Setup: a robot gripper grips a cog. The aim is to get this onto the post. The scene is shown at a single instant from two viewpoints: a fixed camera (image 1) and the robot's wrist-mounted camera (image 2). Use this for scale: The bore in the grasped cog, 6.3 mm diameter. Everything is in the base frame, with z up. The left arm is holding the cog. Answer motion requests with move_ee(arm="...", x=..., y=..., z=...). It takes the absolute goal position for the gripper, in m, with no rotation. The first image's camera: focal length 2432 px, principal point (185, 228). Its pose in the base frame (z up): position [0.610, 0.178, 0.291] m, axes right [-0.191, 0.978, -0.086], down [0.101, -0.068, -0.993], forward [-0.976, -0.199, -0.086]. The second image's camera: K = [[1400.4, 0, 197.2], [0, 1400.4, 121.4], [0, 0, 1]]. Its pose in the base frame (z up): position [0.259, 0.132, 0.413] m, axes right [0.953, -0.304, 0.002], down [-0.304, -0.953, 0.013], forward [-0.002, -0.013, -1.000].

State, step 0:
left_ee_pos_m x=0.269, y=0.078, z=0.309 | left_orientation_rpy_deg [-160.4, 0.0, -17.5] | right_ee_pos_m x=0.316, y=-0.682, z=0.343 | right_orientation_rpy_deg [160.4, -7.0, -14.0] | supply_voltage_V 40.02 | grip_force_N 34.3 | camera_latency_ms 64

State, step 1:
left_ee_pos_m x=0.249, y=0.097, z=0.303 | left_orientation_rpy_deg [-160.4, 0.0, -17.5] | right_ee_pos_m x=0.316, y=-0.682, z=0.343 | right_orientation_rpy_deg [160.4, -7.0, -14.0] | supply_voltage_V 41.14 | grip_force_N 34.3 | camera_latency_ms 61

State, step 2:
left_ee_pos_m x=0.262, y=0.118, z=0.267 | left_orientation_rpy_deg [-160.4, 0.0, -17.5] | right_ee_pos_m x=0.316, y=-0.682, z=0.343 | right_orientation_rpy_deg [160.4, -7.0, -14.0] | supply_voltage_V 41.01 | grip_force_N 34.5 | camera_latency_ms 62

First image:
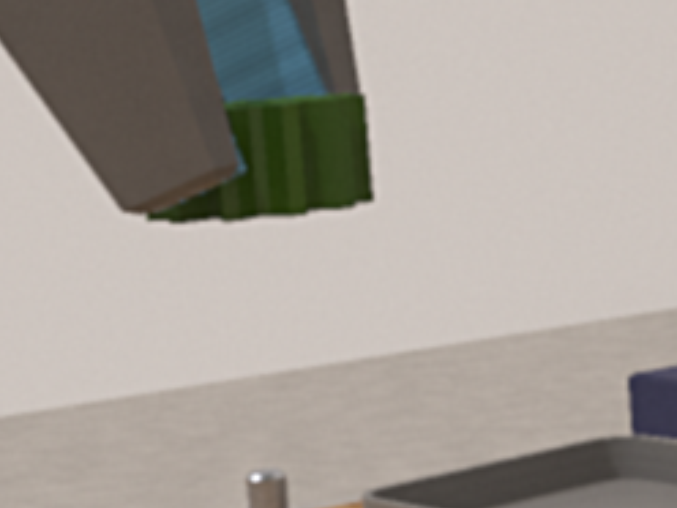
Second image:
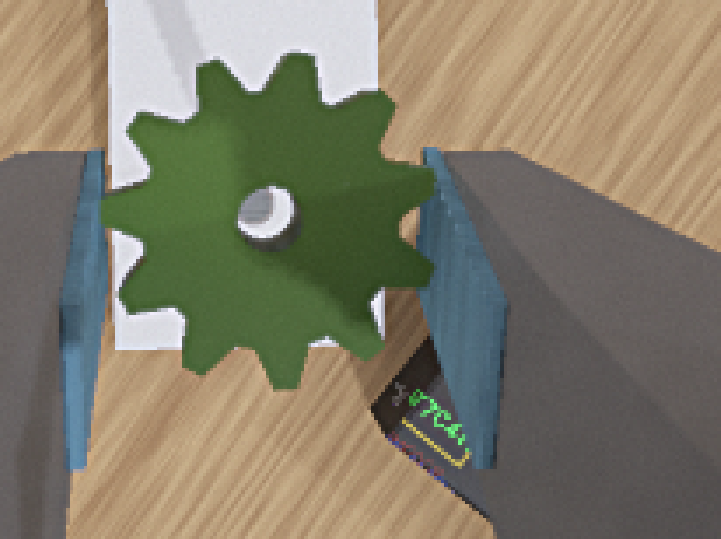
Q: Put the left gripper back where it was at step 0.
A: move_ee(arm="left", x=0.269, y=0.078, z=0.309)
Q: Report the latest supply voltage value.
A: 41.01 V
